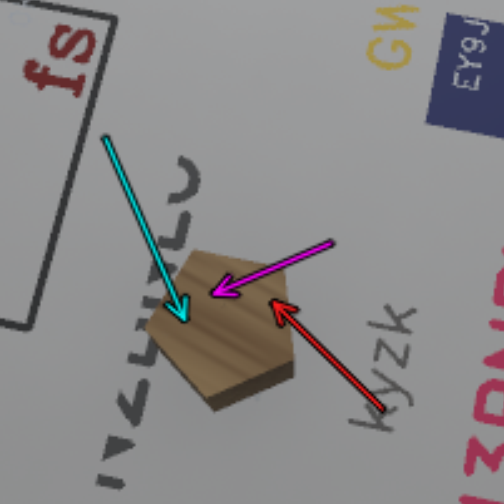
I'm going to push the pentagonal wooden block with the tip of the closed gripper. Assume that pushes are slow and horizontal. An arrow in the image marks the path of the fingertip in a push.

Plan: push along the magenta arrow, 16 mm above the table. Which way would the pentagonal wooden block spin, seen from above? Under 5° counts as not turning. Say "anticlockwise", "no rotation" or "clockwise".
anticlockwise
